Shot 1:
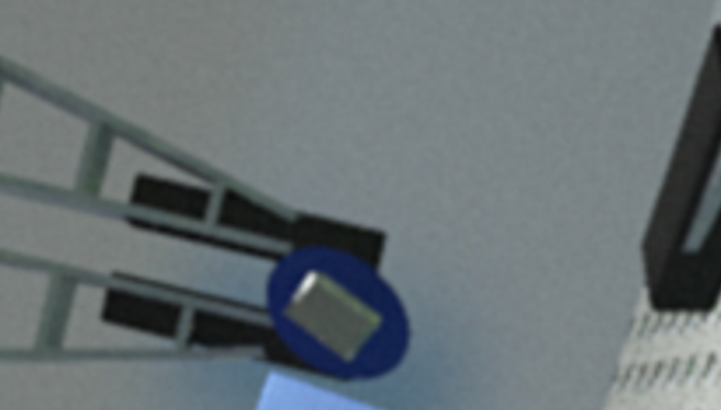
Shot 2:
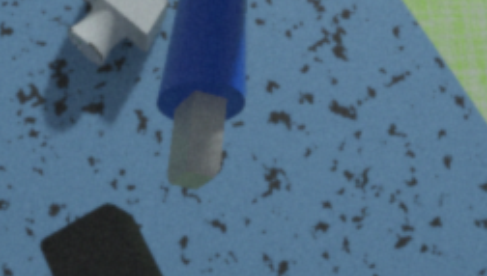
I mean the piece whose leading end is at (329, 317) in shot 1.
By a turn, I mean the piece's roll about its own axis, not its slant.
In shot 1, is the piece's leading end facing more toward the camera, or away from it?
toward
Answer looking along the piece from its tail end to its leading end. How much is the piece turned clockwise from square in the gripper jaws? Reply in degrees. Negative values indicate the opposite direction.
-23
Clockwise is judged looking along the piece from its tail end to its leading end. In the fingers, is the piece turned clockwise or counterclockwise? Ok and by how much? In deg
23° counterclockwise
